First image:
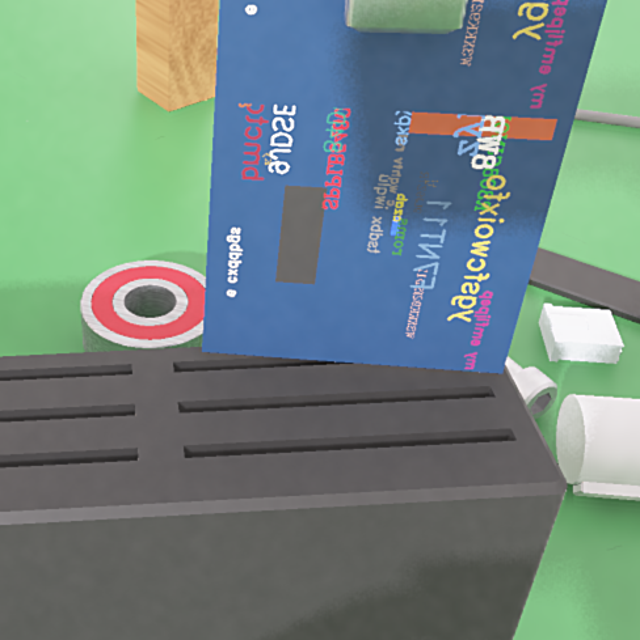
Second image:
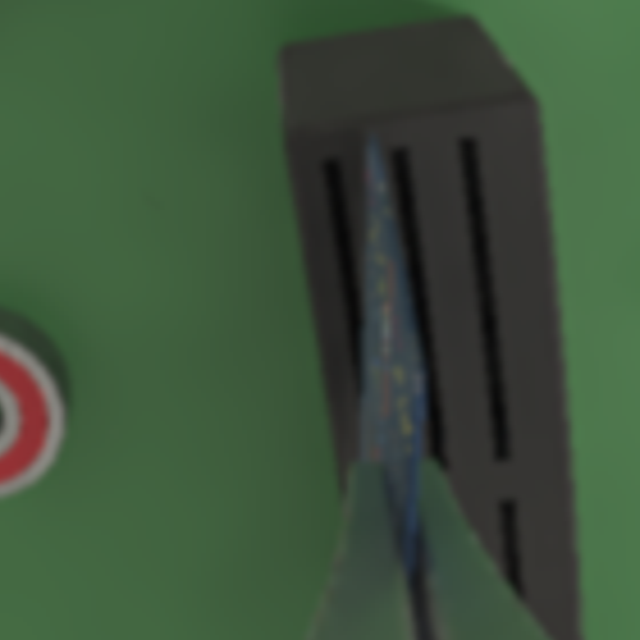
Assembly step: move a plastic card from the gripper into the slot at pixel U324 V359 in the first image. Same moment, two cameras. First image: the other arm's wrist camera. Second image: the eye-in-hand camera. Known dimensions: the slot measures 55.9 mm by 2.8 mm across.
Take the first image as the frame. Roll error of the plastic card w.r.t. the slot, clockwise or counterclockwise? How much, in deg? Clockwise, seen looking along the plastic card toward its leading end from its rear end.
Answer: clockwise, 9 degrees
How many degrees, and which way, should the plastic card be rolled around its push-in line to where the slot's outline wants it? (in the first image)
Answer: 9° counterclockwise.
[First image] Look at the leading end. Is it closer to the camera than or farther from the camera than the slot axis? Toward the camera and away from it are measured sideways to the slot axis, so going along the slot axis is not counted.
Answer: closer
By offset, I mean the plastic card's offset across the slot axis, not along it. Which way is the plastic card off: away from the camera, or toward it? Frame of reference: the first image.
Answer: toward
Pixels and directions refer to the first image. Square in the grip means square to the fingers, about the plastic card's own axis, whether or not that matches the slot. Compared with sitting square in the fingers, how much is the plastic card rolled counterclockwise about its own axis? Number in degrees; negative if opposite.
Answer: 0
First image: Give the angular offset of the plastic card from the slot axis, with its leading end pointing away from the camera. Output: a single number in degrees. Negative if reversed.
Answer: -2
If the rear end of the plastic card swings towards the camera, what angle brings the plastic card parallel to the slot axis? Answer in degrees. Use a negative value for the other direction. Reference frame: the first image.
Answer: +2
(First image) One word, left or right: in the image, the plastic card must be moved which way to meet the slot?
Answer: left
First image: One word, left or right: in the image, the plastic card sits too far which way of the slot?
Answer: right
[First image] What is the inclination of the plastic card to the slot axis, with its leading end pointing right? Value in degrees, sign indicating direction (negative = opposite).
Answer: -1
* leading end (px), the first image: (349, 361)
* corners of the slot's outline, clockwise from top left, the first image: (172, 361), (471, 347), (476, 357), (174, 372)
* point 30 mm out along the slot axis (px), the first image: (341, 225)
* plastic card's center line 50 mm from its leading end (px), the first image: (390, 114)
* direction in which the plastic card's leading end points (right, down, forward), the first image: [0.00, 0.82, 0.57]
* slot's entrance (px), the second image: (356, 326)
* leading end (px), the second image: (368, 304)
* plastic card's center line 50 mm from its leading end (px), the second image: (386, 451)
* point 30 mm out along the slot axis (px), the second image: (370, 412)
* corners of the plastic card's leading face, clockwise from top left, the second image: (369, 144), (375, 144), (365, 450), (360, 450)
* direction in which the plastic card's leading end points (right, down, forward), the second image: [0.08, -0.35, 0.93]
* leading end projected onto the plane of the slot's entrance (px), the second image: (367, 300)
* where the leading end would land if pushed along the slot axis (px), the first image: (349, 366)
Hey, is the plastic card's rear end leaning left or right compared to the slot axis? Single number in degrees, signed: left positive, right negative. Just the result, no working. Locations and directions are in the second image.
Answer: +1
